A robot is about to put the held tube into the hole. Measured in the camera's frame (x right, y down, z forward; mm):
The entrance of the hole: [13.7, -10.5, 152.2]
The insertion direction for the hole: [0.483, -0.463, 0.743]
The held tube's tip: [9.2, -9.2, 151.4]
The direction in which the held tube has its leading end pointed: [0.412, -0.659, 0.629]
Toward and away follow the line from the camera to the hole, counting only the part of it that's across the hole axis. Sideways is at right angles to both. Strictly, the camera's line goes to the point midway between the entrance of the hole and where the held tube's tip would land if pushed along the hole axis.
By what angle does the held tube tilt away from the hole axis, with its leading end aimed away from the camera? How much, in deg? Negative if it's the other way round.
-8
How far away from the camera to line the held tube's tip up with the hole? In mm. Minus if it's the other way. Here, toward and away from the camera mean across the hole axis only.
-2.5
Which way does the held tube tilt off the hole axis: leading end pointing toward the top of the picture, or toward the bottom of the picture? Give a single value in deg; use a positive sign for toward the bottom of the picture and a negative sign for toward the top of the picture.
-11
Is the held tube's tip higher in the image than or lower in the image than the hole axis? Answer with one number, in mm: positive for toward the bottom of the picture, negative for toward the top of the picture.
-2.2
